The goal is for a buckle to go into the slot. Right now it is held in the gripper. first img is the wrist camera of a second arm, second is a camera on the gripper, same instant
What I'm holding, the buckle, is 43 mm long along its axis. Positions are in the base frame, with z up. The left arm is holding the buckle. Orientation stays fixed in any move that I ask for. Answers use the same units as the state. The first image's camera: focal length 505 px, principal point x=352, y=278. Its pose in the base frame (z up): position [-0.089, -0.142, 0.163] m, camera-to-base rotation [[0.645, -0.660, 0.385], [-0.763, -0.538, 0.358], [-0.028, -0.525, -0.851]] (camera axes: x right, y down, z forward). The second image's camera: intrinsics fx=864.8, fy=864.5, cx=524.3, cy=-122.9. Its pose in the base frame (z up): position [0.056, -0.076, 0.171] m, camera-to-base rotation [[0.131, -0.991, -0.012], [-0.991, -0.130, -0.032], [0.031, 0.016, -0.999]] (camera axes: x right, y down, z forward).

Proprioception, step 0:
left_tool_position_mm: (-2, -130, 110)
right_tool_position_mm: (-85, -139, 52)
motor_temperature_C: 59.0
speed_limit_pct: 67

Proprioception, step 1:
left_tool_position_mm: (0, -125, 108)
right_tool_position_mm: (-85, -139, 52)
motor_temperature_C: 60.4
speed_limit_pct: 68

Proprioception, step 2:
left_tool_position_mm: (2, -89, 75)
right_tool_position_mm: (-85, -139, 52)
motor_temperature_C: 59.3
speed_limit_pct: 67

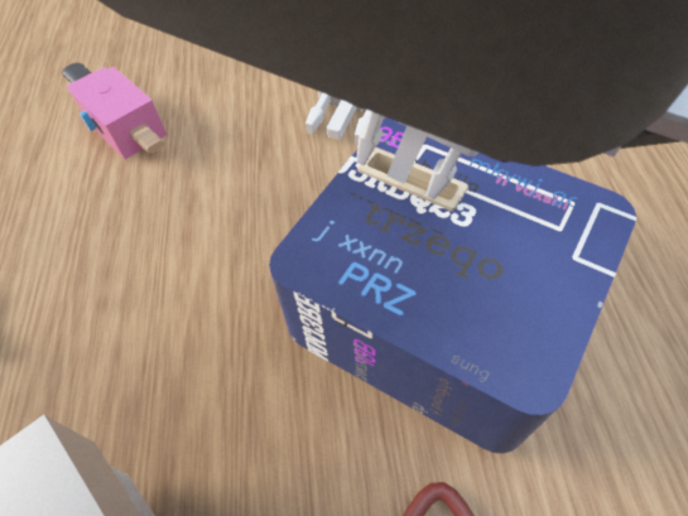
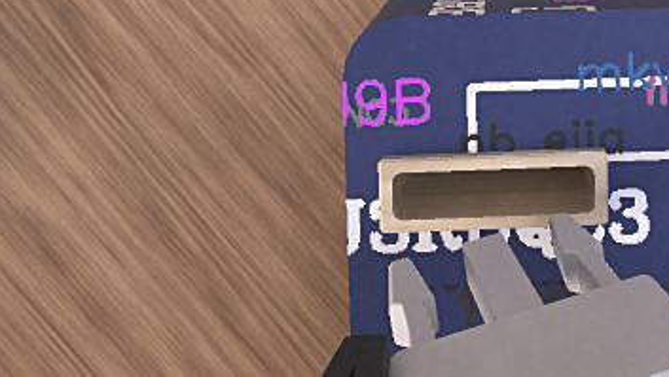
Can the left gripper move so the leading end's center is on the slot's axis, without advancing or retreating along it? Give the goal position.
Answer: (9, -90, 75)
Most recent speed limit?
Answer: 67%
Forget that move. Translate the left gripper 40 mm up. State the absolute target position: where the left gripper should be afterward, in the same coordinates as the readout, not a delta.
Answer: (2, -89, 115)
